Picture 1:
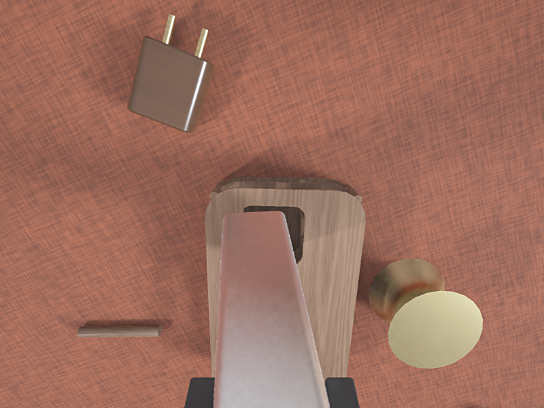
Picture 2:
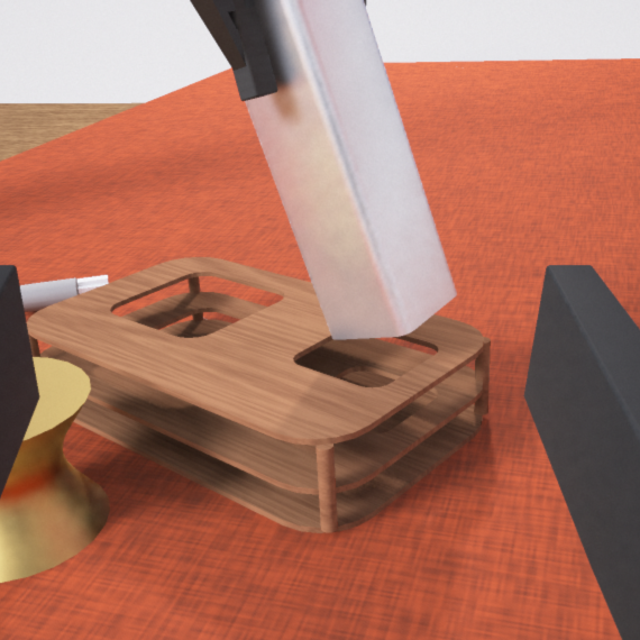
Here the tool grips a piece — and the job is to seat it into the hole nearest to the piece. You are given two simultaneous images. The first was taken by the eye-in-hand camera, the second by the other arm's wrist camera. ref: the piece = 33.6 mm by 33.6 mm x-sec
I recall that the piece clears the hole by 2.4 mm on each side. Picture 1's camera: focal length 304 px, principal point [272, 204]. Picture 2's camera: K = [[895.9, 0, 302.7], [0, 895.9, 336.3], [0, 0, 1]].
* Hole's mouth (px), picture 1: [272, 236]
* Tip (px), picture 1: [254, 236]
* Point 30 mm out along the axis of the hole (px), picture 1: [272, 259]
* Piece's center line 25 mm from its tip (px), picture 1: [257, 268]
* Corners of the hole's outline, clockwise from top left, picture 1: [240, 205], [305, 206], [302, 265], [240, 264]
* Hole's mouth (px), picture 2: [365, 353]
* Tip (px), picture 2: [394, 315]
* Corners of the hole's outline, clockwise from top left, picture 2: [284, 360], [356, 321], [446, 347], [377, 391]
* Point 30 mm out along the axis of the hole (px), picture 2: [363, 269]
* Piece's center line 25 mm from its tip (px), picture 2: [370, 246]
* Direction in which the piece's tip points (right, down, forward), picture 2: [0.34, 0.89, 0.29]
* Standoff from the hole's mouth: 1.14 cm
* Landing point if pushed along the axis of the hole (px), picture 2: [394, 346]
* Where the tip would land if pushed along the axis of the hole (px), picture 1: [255, 228]

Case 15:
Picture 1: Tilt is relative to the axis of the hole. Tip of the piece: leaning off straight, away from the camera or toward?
Toward

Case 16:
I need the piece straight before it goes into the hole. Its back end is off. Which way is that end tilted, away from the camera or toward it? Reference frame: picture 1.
Away from the camera.

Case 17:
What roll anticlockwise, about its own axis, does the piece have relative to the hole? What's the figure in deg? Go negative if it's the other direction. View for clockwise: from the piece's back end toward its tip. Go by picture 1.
1

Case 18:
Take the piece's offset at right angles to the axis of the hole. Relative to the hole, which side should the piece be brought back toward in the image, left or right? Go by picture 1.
Right

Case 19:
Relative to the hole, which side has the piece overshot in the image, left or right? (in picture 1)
Left

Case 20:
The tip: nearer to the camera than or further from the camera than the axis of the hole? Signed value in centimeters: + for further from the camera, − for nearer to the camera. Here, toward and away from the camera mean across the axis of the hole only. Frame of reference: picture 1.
-0.43

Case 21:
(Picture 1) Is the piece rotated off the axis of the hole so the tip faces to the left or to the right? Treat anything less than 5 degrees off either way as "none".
Left

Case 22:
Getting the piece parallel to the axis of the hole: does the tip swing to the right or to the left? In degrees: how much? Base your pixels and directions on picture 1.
7 degrees right
